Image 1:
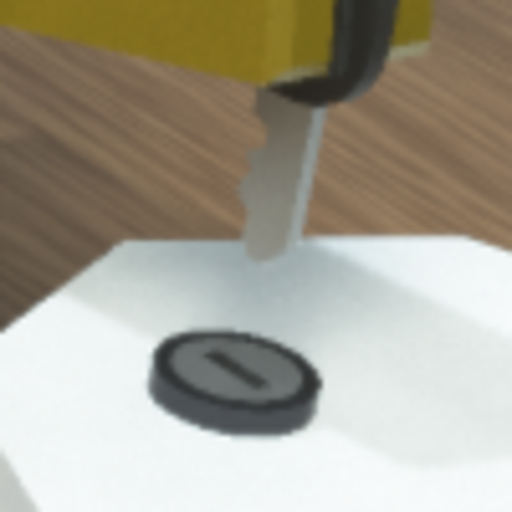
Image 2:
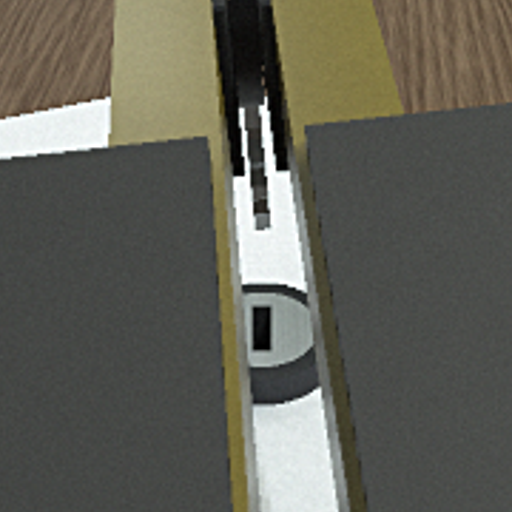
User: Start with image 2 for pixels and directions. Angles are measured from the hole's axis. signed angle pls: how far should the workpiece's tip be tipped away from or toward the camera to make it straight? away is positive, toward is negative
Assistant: -3°
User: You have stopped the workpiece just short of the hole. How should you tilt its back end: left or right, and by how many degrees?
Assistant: Right, 3°
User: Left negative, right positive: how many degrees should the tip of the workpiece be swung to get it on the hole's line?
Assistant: -3°
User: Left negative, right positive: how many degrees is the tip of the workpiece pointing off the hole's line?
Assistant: 3°
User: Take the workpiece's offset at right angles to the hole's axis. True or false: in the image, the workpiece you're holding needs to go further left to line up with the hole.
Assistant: True
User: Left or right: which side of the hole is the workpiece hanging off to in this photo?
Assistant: right
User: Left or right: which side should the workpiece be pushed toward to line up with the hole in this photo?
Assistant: left
